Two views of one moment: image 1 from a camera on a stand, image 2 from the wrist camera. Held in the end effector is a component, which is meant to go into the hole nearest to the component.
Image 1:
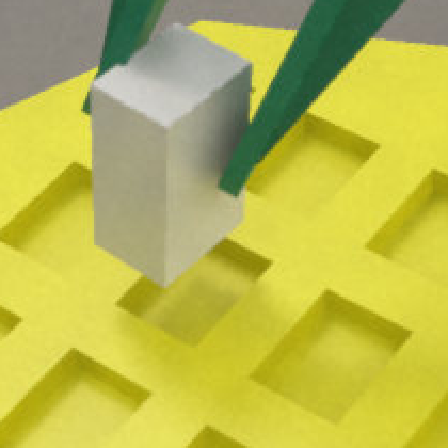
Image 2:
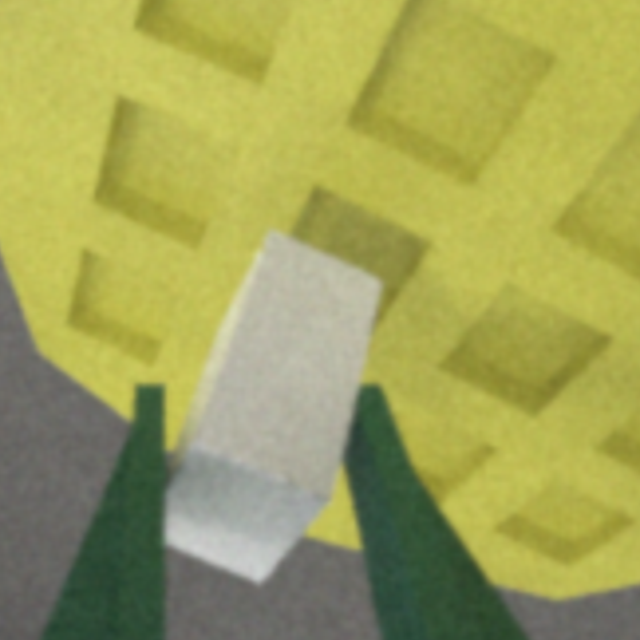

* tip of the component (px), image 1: [169, 233]
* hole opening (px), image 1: [194, 282]
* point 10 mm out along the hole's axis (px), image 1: [189, 249]
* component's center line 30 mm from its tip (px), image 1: [171, 115]
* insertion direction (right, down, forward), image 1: [0.08, 0.68, 0.73]
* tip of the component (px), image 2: [296, 305]
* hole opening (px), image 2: [345, 264]
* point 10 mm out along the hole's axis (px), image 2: [327, 308]
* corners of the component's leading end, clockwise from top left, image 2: [270, 228], [382, 279], [319, 374], [219, 329]
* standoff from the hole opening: 12.0 mm
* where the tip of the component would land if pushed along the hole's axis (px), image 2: [319, 252]
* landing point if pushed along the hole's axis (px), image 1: [176, 274]
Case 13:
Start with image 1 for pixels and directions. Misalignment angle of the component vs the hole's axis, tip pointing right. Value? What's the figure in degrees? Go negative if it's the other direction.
-7
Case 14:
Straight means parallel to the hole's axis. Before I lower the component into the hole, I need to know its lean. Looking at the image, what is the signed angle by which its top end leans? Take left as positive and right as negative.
-7°
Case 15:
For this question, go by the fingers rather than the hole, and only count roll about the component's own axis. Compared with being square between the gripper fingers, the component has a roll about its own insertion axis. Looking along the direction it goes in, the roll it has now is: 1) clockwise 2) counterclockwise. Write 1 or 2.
1
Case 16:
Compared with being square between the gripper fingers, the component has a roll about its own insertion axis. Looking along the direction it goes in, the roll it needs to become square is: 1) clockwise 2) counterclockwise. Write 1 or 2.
2
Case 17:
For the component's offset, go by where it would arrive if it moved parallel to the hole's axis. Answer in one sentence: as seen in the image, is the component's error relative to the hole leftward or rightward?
Its error is leftward.
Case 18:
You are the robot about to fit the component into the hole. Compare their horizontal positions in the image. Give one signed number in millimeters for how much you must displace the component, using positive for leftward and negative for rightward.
-3.3 mm
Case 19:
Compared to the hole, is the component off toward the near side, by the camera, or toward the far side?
Toward the far side, 3.0 mm.
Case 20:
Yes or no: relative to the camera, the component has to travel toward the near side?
Yes
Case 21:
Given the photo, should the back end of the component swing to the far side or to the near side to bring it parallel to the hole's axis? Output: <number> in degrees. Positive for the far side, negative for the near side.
-2
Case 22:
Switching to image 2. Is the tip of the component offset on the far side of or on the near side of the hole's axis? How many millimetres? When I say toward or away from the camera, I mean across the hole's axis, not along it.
near side, 0.2 mm
